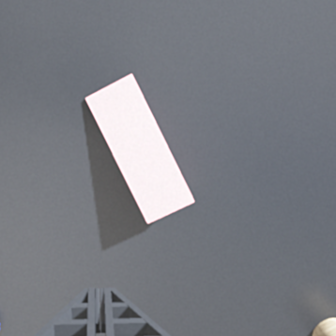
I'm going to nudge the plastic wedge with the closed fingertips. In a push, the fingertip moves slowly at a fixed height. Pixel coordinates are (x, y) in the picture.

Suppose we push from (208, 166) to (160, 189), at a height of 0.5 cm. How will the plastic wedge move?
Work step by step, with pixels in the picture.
In the picture, it goes mostly left.
The center of mass is at (146, 163).
The push's line passes below the center of mass.
Pushing left, below the center of mass, turns it clockwise.
Answer: It slides, and turns clockwise by about 30° (seen from above).
